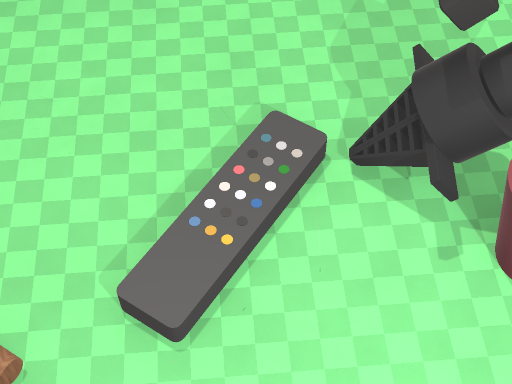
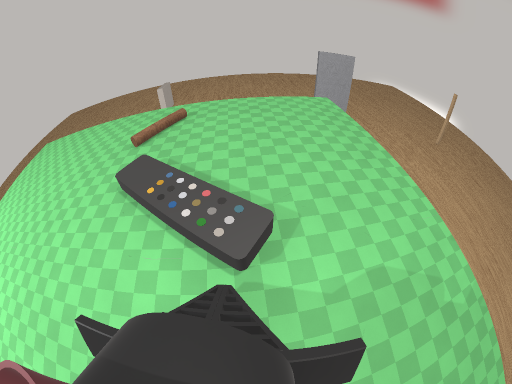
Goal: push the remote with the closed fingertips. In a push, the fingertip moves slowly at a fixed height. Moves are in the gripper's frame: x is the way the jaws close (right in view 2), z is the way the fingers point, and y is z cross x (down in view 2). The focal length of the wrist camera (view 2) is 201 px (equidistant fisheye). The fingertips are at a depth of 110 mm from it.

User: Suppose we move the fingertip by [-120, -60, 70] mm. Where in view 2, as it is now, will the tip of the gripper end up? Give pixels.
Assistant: [122, 189]

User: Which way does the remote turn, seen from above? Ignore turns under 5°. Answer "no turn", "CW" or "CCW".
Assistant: no turn

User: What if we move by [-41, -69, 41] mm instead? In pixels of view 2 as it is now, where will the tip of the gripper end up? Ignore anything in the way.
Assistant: [177, 177]

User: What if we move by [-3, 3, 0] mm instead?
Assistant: [219, 294]

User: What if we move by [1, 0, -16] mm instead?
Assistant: [223, 305]
